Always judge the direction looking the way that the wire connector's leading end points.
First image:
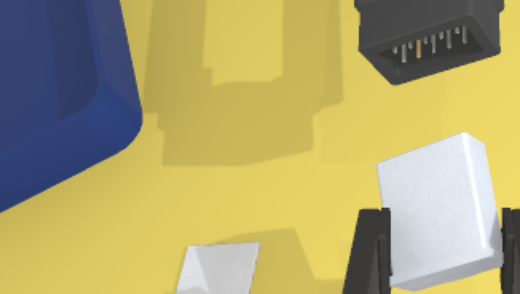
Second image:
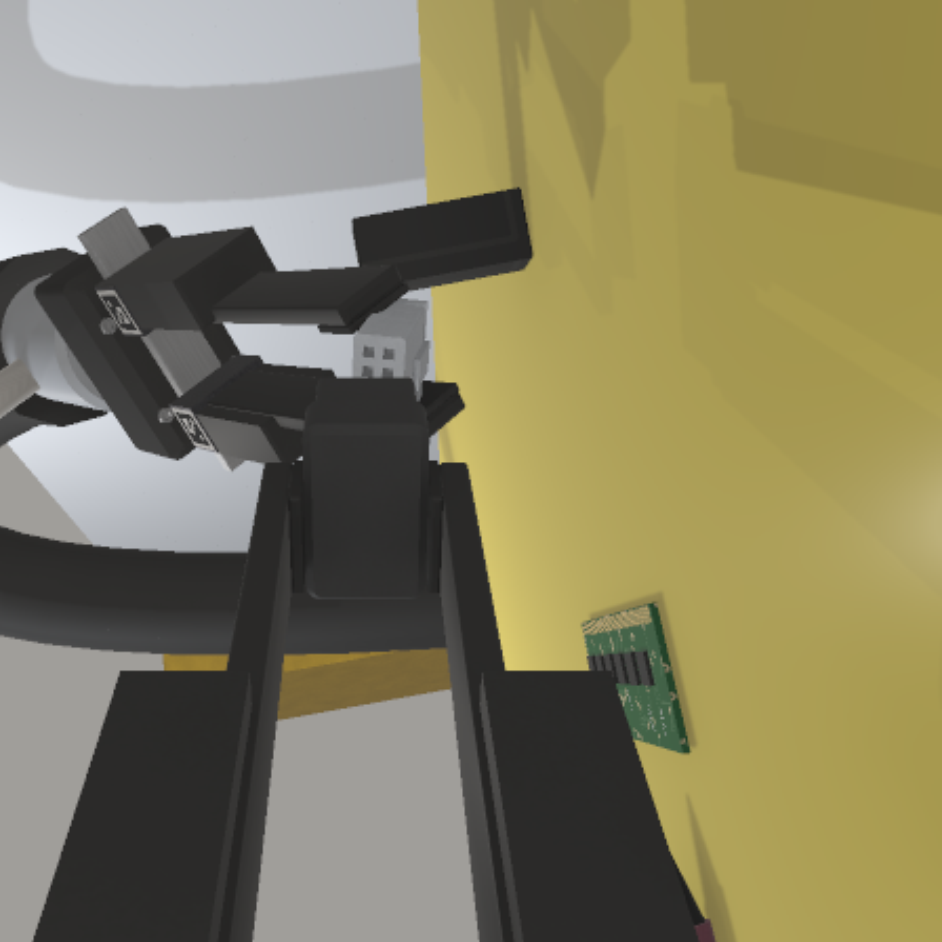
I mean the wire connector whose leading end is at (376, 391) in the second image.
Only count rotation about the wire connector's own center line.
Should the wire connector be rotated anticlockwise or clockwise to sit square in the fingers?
Clockwise

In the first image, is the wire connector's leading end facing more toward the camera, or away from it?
Away
